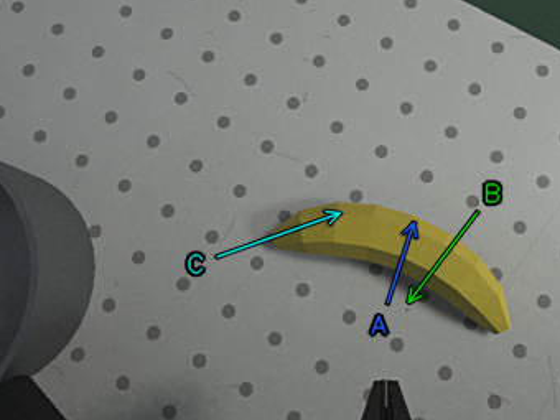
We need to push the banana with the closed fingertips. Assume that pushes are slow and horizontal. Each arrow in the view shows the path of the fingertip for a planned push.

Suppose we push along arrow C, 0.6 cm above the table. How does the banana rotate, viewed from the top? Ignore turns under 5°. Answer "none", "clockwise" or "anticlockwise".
clockwise
